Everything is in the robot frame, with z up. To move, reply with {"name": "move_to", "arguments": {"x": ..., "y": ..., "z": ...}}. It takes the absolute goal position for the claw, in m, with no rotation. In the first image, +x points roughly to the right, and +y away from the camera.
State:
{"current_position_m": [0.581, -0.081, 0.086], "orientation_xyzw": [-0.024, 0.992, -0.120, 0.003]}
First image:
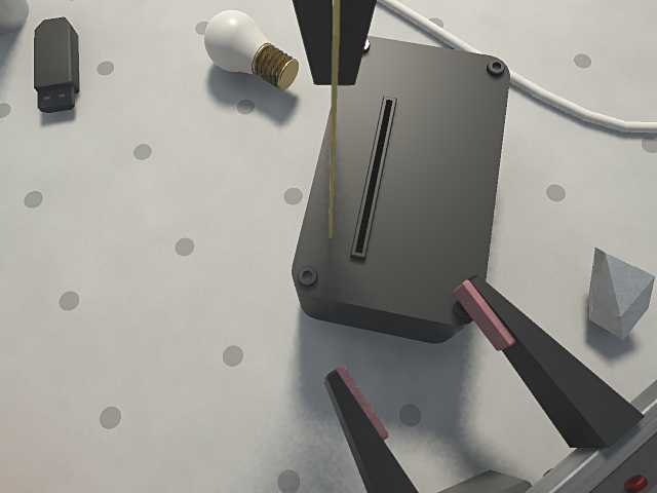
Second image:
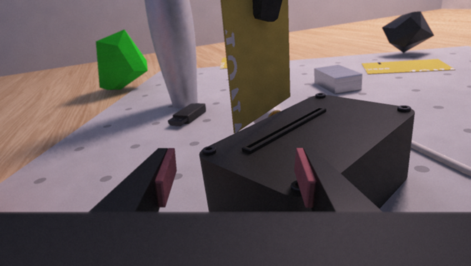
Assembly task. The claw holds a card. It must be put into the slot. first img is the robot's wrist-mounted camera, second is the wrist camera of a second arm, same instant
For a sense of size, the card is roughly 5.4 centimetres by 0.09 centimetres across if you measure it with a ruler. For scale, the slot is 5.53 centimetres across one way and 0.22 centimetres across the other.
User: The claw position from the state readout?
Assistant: [0.581, -0.081, 0.086]
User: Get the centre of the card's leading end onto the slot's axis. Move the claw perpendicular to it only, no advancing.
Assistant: {"name": "move_to", "arguments": {"x": 0.595, "y": -0.083, "z": 0.086}}
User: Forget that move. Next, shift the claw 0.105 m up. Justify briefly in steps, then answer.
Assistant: Now at [0.581, -0.081, 0.086]
Move by [0.000, 0.000, 0.105]
x: 0.581 + 0.000 = 0.581
y: -0.081 + 0.000 = -0.081
z: 0.086 + 0.105 = 0.191
=> {"name": "move_to", "arguments": {"x": 0.581, "y": -0.081, "z": 0.191}}
